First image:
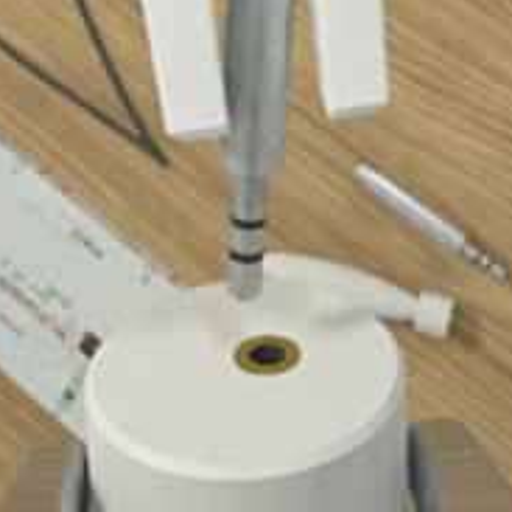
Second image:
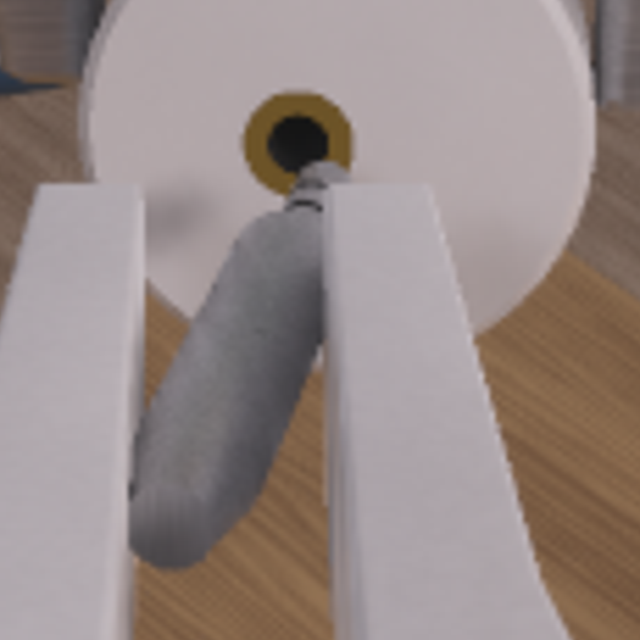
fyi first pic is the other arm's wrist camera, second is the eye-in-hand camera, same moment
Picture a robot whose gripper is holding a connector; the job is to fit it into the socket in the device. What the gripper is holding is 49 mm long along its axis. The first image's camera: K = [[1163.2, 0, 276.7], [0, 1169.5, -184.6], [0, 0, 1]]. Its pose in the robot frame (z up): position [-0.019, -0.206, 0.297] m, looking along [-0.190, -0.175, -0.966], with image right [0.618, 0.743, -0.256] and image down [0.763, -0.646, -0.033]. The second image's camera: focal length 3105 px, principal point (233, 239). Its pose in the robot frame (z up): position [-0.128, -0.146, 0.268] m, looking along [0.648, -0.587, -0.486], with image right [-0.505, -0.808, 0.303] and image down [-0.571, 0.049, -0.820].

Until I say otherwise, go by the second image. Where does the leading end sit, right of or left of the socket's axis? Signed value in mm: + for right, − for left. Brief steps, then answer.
Leading end at (326, 185), socket at (298, 144)
Gap along the axis ≈ 6.3 mm
Pushed straight in, it lands at (331, 155)
Its miss has a component of 34.6 px right
Scale that way ≈ 16.02 px/mm
Offset = 34.6 / 16.02 = 2.2 mm
Answer: +2.2
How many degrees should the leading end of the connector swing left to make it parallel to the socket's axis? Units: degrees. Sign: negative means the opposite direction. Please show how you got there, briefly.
Leading end at (326, 185)
30 mm back along its center line: (239, 374)
If it were straight, that would be at (294, 361)
The difference has a component of 51.5 px left
At about 19.43 px/mm, that's 51.5 / 19.43 = 2.7 mm
Its back end leans asin(2.7 / 30) = 5° that way, so its leading end points right
Answer: +5
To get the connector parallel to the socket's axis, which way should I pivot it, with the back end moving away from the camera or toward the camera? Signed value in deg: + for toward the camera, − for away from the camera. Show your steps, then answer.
If it were straight, the connector would be seen about 18° from end-on
It's seen about 21° from end-on
Its back end leans 21 - 18 = 3° away from the camera, so its leading end points toward the camera
Answer: +3
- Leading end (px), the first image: (244, 295)
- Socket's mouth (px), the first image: (267, 355)
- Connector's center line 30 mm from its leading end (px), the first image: (260, 6)
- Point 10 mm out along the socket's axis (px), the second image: (287, 193)
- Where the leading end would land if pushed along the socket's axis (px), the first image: (246, 352)
